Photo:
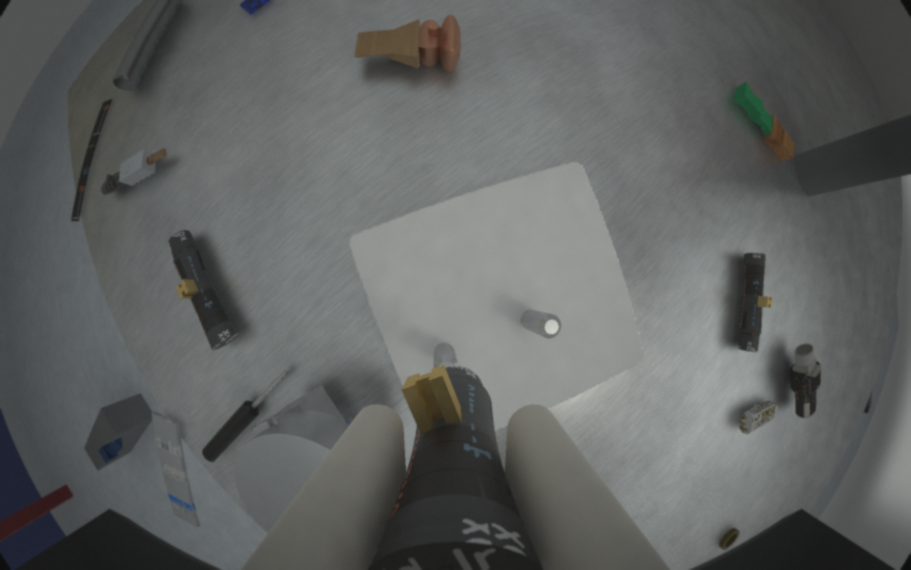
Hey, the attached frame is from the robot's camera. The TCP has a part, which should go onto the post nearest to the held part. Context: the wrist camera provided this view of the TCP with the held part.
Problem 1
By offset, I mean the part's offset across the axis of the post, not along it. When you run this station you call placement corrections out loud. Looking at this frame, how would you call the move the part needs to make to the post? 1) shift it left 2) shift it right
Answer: 1
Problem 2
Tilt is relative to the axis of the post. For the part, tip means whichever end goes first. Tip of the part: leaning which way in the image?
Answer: Right
